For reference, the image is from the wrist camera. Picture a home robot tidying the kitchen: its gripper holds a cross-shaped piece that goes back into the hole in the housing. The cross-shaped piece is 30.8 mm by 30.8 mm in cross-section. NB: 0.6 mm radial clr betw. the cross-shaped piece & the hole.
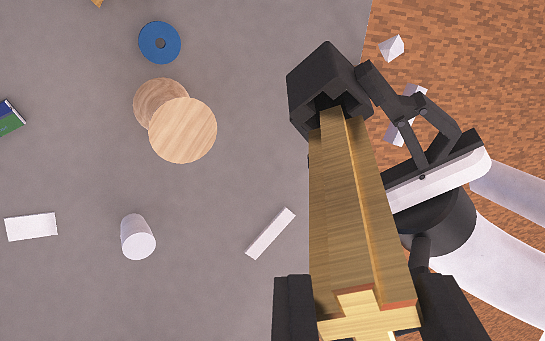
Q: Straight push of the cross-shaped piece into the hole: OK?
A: No. Swing the cross-shaped piece's back end 15.8° away from the viewer, pivoting on its leading end. Roll it 23.8° anticlockwise, as seen from its back end. Move the cross-shaped piece 1.0 mm to the left and 1.8 mm toward the viewer. Then push it straight in.
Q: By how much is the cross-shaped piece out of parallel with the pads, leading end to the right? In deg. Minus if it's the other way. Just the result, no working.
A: 5.6
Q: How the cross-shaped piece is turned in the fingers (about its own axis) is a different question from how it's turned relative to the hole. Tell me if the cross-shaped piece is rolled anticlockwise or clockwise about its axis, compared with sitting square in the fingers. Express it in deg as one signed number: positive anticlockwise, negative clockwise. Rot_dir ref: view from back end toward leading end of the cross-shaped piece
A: 21.7
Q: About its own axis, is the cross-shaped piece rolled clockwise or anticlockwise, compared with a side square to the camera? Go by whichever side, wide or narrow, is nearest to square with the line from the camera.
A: anticlockwise
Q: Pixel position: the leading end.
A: (337, 131)
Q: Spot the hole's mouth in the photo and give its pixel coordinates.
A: (331, 114)
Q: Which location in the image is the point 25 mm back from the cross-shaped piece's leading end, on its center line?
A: (340, 152)
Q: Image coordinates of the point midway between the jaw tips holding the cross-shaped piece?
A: (361, 288)
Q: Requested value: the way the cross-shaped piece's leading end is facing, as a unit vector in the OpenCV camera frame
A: [0.08, -0.54, 0.84]
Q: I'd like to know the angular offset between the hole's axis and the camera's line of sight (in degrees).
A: 39.7
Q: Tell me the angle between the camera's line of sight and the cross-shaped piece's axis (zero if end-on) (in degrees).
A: 26.7
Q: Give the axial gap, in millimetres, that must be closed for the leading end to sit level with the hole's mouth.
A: 13.8 mm
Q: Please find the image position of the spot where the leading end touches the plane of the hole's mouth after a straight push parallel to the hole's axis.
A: (334, 115)
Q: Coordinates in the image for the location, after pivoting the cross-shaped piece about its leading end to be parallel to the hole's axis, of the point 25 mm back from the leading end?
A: (344, 162)
